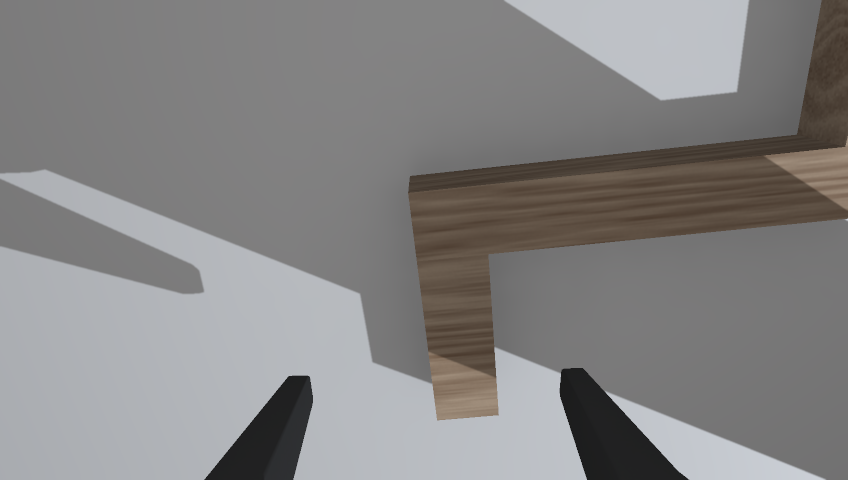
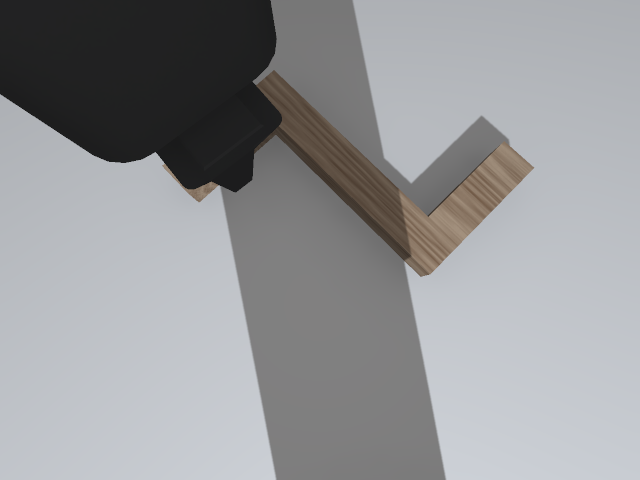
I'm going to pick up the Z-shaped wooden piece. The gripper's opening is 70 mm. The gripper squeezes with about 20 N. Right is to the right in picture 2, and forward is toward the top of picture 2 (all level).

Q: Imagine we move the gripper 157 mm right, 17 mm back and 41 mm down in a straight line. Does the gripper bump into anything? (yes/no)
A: yes
